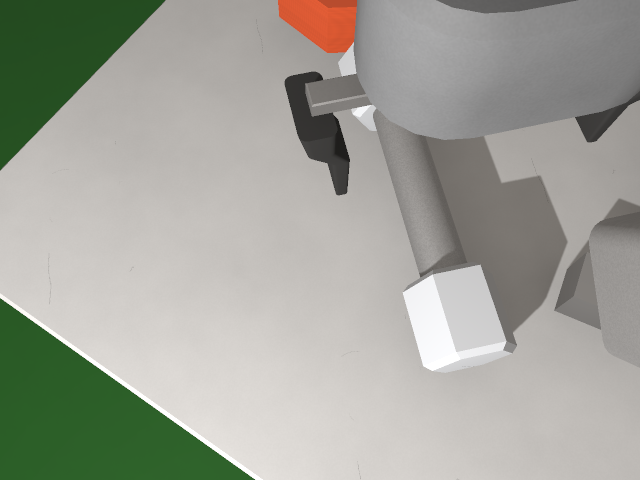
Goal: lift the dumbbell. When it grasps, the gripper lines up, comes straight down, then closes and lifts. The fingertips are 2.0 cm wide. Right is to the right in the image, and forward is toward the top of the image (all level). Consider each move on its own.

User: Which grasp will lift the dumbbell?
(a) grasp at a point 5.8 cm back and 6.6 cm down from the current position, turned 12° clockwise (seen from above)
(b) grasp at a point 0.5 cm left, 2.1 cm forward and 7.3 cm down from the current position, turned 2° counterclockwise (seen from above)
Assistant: (b)
